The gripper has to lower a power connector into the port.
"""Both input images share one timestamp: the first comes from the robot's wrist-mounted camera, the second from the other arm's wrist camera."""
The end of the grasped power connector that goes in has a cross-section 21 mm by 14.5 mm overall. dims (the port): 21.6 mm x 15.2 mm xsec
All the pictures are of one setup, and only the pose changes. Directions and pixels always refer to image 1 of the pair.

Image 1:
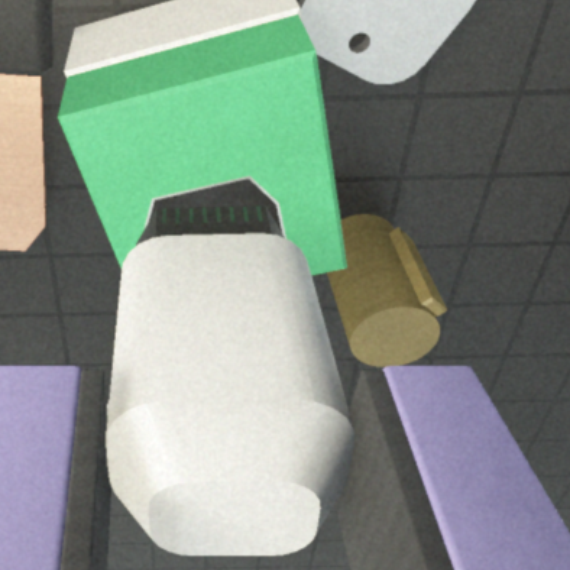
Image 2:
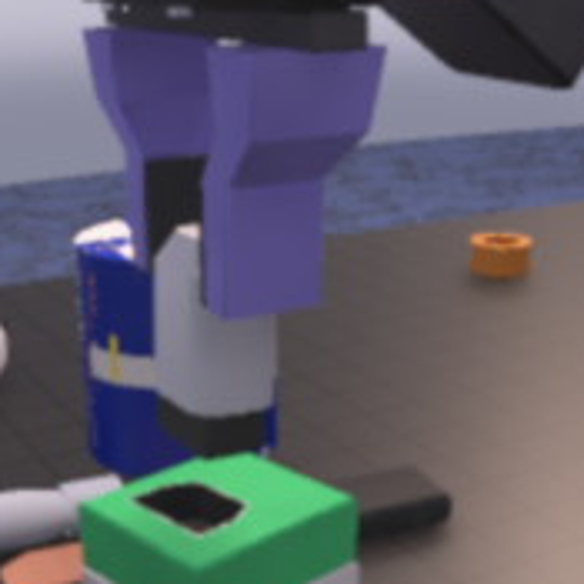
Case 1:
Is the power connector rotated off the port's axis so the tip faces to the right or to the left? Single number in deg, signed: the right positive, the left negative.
1
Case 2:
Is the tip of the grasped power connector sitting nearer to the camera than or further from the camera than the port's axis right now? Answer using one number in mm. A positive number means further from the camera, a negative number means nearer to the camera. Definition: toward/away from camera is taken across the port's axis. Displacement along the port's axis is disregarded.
-5.9
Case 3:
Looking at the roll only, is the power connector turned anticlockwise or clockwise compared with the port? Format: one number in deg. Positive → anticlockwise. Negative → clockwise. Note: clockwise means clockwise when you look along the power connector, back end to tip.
-13
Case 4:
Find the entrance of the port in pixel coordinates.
x=211, y=226
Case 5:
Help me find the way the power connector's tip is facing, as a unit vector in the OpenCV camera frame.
[0.02, -0.56, 0.83]

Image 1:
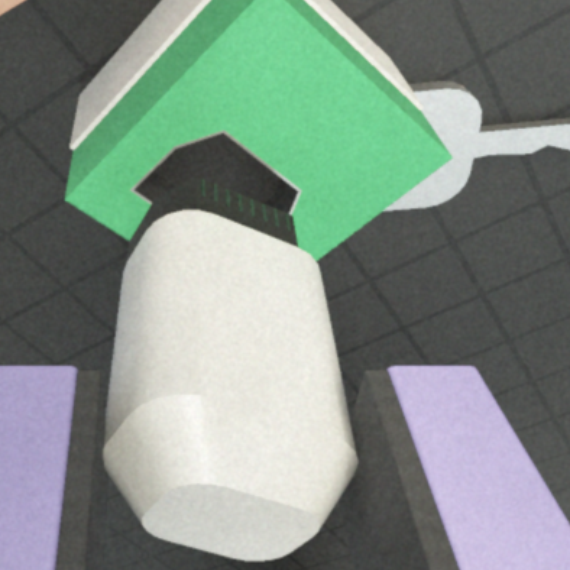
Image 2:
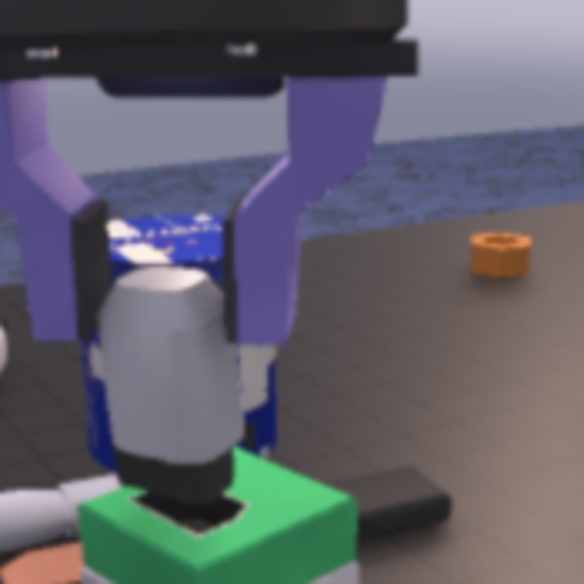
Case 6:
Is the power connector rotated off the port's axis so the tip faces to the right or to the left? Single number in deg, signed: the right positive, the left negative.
3
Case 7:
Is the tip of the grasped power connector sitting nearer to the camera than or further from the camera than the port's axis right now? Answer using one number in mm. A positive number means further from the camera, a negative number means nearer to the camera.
1.4
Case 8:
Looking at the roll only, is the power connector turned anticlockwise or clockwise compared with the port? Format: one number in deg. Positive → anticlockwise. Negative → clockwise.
16
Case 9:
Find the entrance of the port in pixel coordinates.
x=224, y=196
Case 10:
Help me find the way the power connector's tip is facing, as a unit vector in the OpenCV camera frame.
[0.05, -0.64, 0.77]

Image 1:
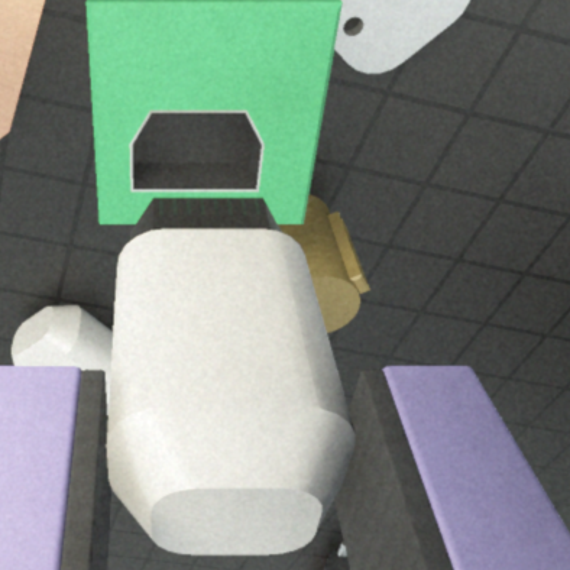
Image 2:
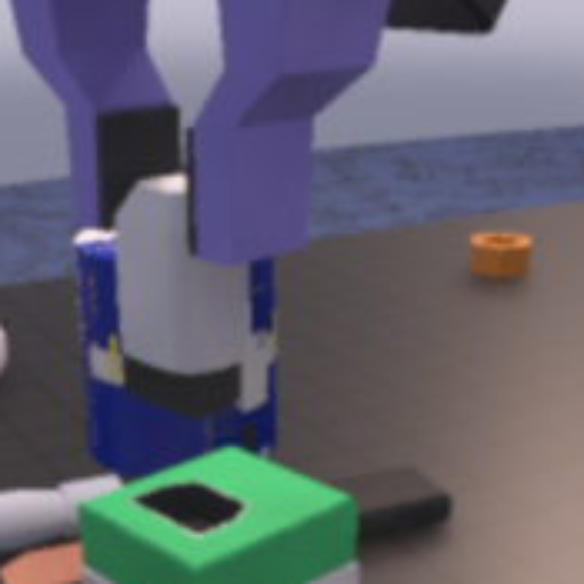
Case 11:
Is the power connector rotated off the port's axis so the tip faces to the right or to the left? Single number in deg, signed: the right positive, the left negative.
0
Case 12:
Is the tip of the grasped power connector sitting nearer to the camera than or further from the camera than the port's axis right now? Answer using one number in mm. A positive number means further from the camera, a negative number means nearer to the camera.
0.0
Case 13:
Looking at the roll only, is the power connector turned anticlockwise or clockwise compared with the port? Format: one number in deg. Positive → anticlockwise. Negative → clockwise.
0
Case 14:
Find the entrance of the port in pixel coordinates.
x=196, y=152
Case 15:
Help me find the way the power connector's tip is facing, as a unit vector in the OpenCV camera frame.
[0.00, -0.60, 0.80]
